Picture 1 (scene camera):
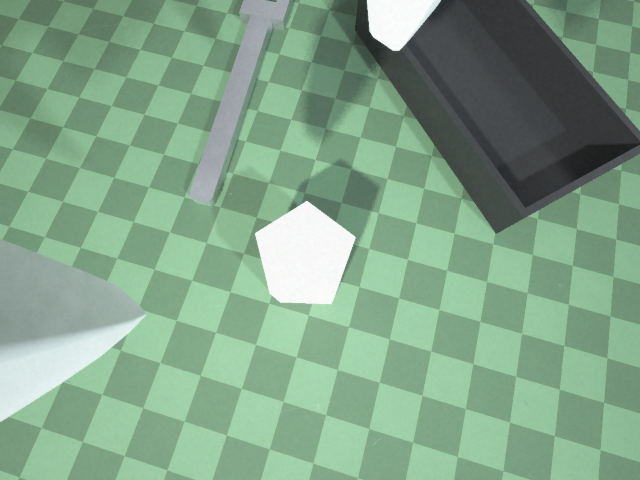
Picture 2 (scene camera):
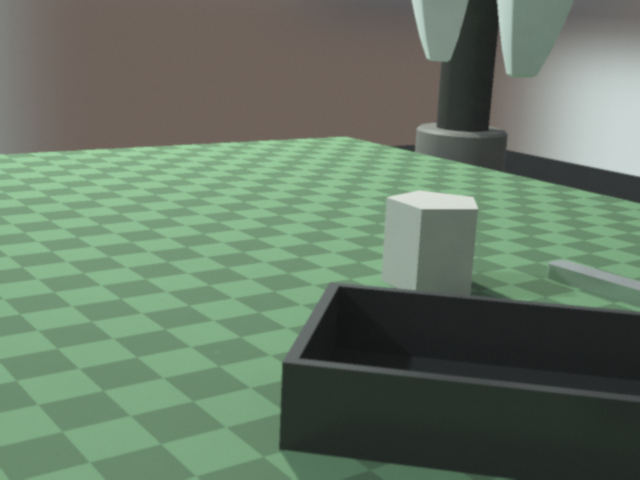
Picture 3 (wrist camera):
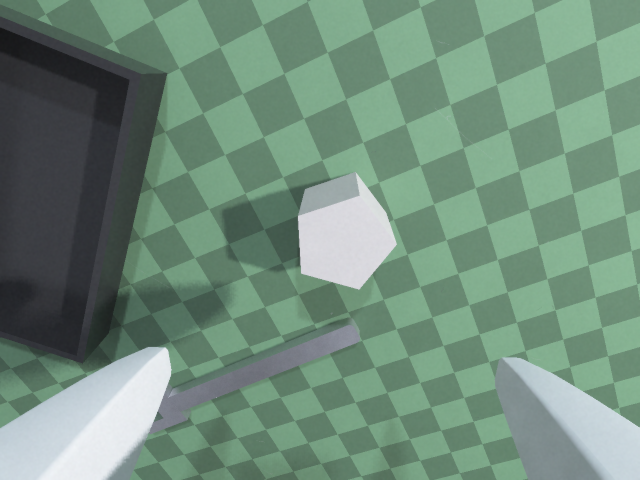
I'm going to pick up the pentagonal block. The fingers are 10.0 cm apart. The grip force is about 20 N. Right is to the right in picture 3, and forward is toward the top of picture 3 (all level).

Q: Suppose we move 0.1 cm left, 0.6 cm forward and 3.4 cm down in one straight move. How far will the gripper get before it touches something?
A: All the way

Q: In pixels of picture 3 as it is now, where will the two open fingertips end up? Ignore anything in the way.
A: (200, 288) and (464, 294)

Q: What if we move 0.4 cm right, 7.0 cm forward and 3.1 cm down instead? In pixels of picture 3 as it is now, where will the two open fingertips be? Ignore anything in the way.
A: (188, 113) and (514, 116)

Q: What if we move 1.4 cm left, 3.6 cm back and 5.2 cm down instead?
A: (194, 346) and (410, 352)
